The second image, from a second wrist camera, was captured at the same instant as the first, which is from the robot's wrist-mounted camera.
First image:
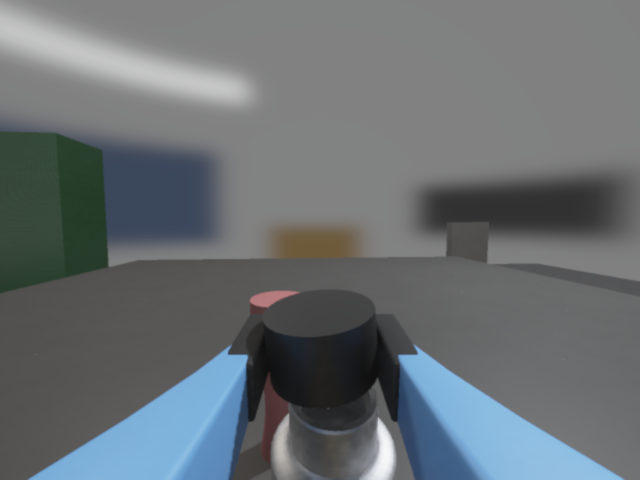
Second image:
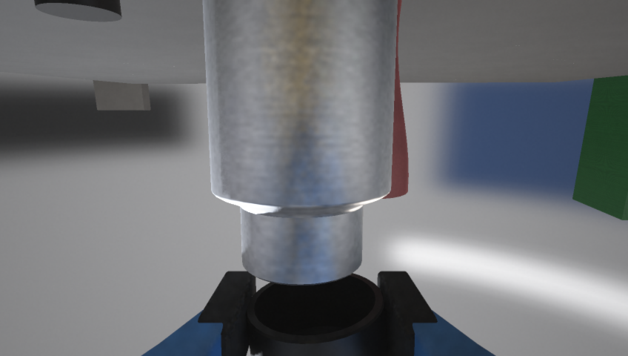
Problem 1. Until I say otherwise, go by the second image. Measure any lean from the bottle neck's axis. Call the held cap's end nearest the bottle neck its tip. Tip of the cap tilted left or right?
Left
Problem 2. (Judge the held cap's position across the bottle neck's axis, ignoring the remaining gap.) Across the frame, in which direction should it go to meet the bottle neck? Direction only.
left
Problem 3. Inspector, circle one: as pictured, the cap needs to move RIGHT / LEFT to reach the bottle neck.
Left
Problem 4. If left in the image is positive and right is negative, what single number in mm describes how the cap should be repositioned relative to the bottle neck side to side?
+2 mm
